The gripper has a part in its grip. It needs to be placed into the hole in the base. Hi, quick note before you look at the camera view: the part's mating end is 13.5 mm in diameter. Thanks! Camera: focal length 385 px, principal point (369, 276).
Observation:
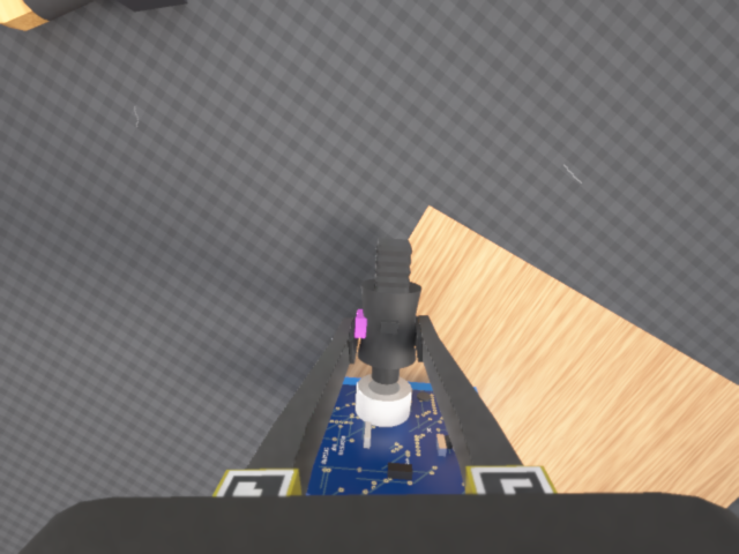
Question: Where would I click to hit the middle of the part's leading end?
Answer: (385, 378)
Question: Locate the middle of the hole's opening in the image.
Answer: (384, 386)
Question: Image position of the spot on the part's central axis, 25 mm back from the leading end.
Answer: (388, 329)
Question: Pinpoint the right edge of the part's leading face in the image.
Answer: (398, 379)
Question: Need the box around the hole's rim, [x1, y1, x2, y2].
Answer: [368, 378, 400, 395]
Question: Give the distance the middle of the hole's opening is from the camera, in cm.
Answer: 19.1 cm
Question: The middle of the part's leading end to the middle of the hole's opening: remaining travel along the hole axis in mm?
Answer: 2.3 mm
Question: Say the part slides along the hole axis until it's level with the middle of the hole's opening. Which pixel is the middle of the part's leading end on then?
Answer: (384, 382)
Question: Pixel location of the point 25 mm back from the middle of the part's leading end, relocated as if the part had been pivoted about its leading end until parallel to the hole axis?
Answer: (388, 330)
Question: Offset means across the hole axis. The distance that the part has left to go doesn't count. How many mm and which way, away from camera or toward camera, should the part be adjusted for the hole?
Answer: 3.6 mm toward the camera.
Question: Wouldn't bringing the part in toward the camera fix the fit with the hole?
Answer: Yes
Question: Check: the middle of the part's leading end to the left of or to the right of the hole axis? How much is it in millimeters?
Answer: right, 0.1 mm
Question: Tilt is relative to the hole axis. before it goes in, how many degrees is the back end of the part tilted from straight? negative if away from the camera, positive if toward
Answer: -2.6°
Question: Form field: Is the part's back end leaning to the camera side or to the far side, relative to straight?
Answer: The back end leans 2.6° to the far side.
